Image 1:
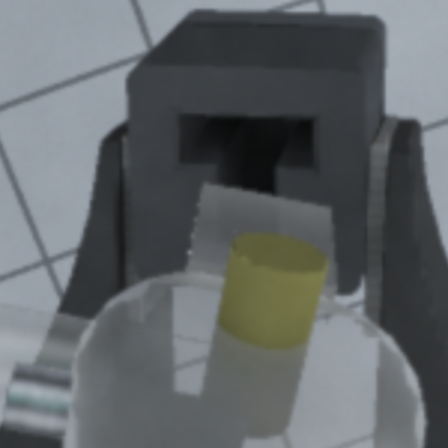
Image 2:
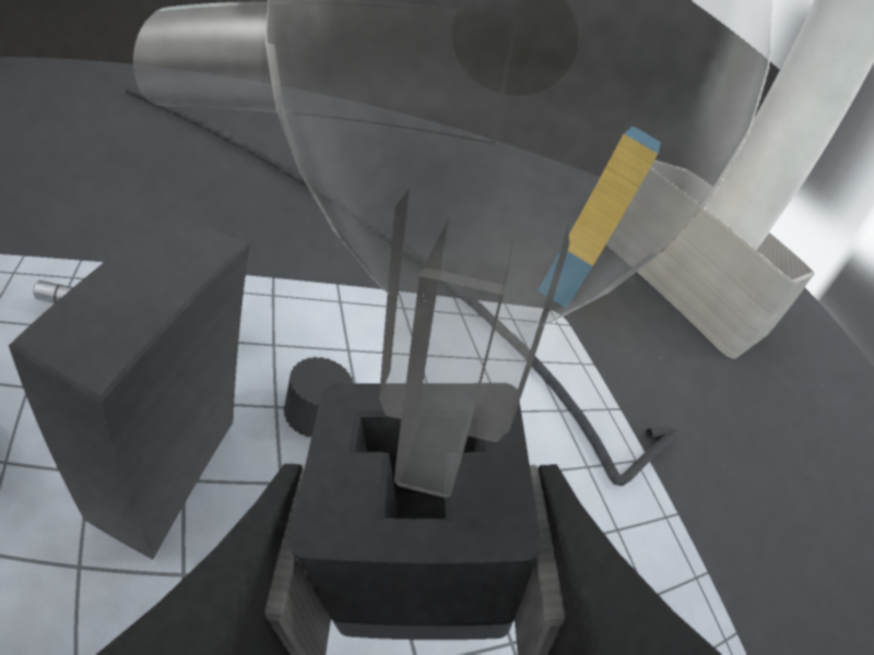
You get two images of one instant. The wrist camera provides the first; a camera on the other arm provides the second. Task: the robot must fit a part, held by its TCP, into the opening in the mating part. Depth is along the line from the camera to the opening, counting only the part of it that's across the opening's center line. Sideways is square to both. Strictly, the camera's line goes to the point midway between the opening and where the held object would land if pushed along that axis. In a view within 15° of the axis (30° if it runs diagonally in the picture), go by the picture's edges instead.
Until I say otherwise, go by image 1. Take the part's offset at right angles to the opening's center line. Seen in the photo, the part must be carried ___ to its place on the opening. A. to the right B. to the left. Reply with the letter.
B
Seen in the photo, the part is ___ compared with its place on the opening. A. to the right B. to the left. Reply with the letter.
A
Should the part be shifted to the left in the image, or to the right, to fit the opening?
It should be shifted to the left.
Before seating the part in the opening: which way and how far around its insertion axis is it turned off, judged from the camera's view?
clockwise 12°
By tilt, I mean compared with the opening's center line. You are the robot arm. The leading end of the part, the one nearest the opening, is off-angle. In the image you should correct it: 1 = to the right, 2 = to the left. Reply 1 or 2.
1
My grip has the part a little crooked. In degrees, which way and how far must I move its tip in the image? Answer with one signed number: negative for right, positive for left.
-7°
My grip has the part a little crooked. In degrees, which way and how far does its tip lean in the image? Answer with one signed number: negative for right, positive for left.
7°
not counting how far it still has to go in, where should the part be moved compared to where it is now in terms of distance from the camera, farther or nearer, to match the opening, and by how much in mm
nearer, 2.3 mm
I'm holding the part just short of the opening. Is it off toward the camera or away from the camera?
It's off away from the camera.
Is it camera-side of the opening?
No.
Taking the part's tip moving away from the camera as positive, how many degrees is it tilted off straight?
4°
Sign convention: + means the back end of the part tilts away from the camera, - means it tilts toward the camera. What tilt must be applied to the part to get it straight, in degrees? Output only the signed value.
+4
